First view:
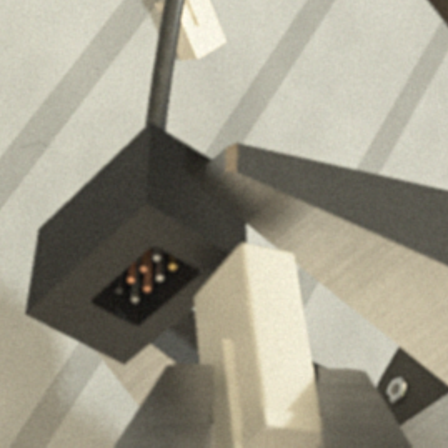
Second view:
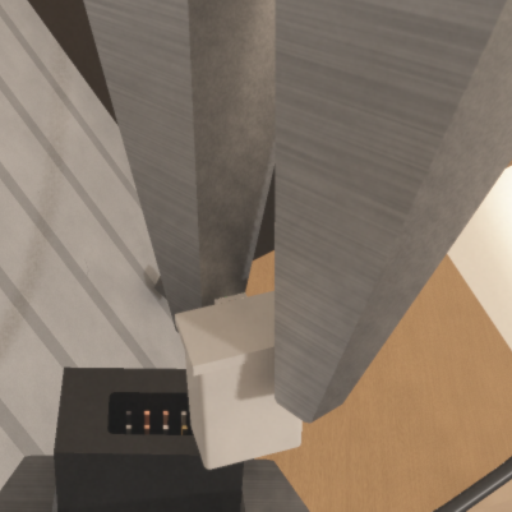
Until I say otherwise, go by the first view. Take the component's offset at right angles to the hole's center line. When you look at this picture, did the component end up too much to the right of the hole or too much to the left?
right

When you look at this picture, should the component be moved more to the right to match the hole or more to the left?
left

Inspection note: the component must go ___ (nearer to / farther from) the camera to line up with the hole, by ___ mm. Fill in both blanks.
Farther from, 6.0 mm

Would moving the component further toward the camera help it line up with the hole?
No

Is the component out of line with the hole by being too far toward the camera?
Yes

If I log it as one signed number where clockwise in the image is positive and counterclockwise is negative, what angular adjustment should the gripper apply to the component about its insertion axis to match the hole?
13°

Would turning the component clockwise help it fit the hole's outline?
Yes.

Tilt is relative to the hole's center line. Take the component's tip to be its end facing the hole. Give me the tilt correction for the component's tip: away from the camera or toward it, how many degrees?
Away from the camera, 10°

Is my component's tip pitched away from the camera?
No.

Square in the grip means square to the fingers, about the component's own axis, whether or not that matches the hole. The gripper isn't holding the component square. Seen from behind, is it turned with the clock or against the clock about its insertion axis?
It's turned with the clock.

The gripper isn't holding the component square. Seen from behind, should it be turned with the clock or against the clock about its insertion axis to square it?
It should be turned against the clock.

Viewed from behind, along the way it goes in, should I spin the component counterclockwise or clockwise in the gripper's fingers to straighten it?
counterclockwise

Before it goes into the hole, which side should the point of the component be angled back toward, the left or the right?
It should be angled back toward the right.

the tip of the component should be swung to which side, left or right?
right
